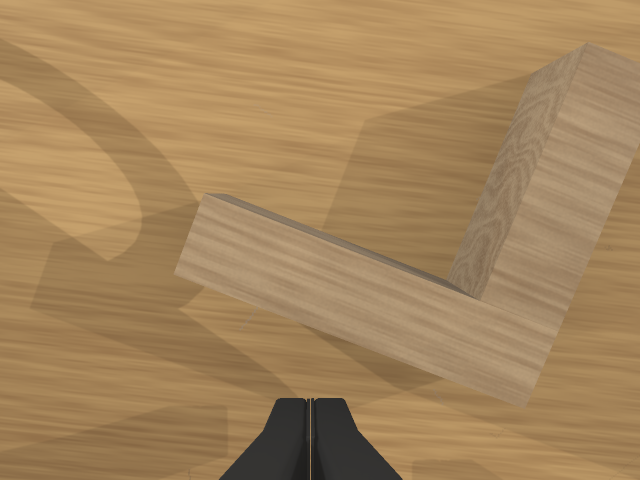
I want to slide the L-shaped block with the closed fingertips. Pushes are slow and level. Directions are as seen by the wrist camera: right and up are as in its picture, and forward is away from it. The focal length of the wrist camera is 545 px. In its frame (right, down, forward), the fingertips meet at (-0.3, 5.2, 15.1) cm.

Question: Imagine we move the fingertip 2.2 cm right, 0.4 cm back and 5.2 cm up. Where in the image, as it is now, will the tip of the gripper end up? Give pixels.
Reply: (392, 238)

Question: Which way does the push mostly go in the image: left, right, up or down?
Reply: up

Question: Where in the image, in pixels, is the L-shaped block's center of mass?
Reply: (437, 249)

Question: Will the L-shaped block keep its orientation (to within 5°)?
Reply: No.
